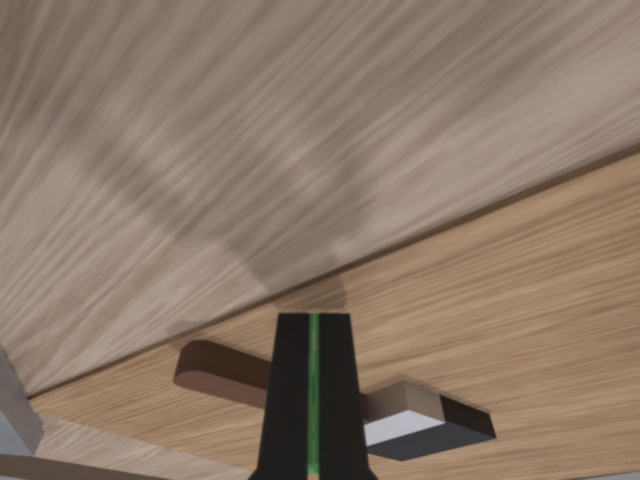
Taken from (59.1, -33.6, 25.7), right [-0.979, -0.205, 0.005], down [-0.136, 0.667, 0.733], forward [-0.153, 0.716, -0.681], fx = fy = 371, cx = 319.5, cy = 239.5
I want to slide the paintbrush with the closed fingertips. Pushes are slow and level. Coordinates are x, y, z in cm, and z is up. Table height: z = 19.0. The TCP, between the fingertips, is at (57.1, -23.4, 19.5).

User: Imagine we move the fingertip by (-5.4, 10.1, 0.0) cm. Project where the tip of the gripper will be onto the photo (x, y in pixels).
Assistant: (377, 427)

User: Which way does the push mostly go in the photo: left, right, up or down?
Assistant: down

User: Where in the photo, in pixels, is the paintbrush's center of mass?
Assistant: (368, 417)

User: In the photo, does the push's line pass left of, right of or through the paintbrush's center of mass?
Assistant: Through it

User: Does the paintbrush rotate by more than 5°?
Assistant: No
